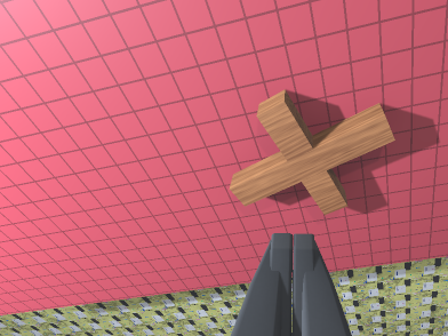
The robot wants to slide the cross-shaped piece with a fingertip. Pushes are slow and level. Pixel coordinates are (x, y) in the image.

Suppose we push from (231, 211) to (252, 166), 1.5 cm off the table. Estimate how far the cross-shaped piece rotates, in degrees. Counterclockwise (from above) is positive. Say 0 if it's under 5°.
-18
